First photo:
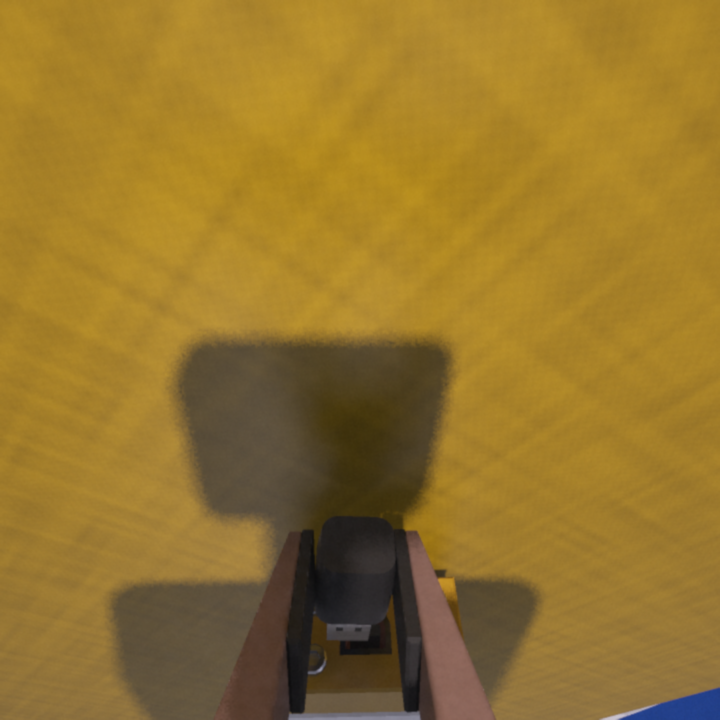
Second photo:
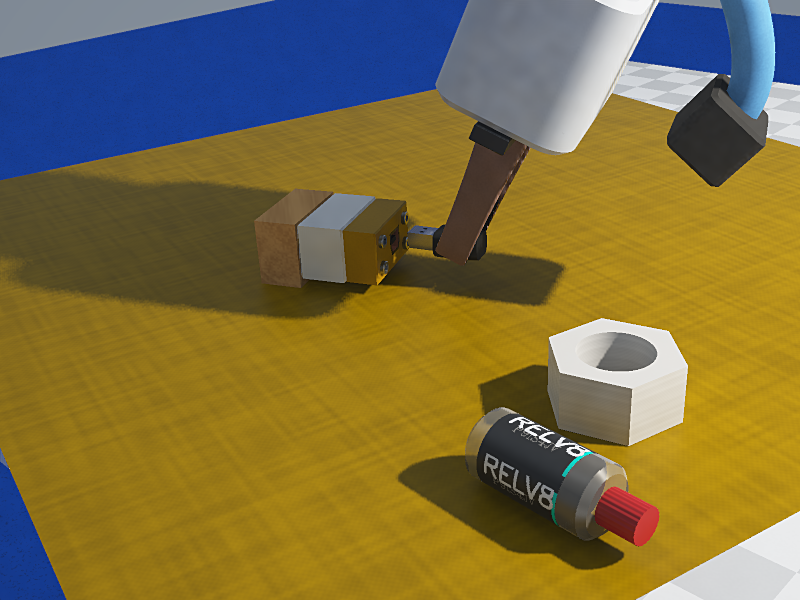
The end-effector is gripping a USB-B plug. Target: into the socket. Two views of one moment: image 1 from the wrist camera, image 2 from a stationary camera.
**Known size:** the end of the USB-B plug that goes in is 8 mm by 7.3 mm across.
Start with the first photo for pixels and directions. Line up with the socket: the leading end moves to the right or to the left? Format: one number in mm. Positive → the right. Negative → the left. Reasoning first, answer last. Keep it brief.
Leading end at (347, 621), socket at (365, 628)
Gap along the axis ≈ 5.8 mm
Pushed straight in, it lands at (347, 632)
Its miss has a component of 17.6 px to the left
Scale that way ≈ 4.8 px/mm
Offset = 17.6 / 4.8 = 3.7 mm
=> 3.7
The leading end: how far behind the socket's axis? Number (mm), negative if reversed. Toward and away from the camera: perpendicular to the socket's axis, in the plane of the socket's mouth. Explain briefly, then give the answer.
The first photo: leading end at (347, 621), socket at (365, 628)
The second photo: leading end at (411, 236), socket at (394, 240)
Let g be the gap along the axis, d the offset away from the first photo's camera, and s the offset to the right in the first photo
s ≈ -3.7 mm
In the first photo it looks 1.2 mm out along the axis: 0.35 g + 0.94 d + 0.04 s = 1.2
In the second photo it looks 6.5 mm out along the axis: 0.94 g + 0.14 d - 0.31 s = 6.5
Solving: g = 5.8 mm, d = -0.7 mm
=> -0.7
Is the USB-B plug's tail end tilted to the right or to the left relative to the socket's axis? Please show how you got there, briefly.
Leading end at (347, 621)
30 mm back along its center line: (357, 545)
If it were straight, that would be at (345, 545)
The difference has a component of 12.3 px to the right
At about 6.2 px/mm, that's 12.3 / 6.2 = 2.0 mm
Its tail end leans asin(2.0 / 30) = 4° that way, so its leading end points to the left
=> Right
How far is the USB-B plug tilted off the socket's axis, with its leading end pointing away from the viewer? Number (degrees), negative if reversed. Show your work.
If it were straight, the USB-B plug would be seen about 21° from end-on
It's seen about 21° from end-on
Its tail end leans 21 - 21 = 0°
=> 0
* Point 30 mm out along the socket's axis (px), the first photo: (367, 558)
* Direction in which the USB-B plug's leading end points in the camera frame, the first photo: [-0.07, 0.75, 0.66]
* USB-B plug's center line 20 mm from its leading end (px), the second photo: (456, 242)
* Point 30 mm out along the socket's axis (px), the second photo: (465, 247)
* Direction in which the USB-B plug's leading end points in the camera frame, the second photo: [-0.91, -0.14, 0.39]
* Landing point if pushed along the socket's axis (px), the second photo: (397, 235)
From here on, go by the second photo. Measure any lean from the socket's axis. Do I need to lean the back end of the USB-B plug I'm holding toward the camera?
No.
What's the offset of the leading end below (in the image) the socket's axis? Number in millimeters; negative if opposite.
-2.2
